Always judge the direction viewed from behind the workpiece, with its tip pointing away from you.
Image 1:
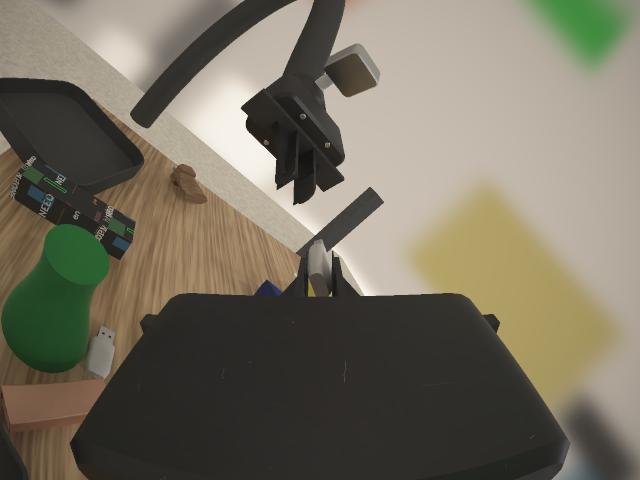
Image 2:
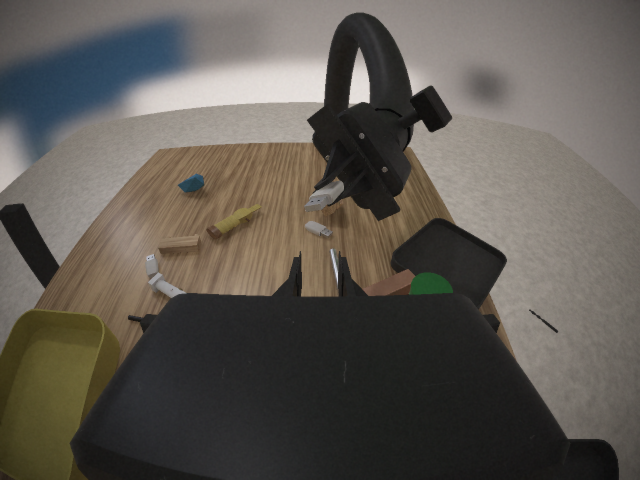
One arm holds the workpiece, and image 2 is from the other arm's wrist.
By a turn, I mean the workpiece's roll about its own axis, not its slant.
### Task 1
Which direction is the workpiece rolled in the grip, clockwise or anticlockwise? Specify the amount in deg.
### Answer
Anticlockwise, 18 degrees
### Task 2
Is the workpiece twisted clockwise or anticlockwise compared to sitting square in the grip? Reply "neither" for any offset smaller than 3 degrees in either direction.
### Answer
Anticlockwise
